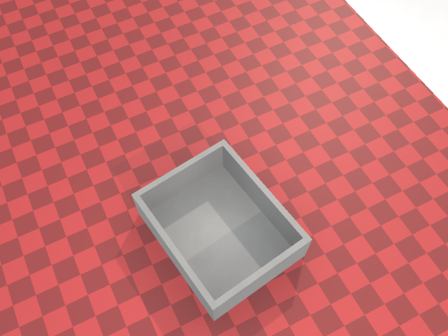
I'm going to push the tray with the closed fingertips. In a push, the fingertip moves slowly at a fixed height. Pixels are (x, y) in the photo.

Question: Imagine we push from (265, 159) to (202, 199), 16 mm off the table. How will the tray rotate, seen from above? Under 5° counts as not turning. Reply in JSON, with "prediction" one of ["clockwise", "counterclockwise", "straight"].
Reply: {"prediction": "counterclockwise"}
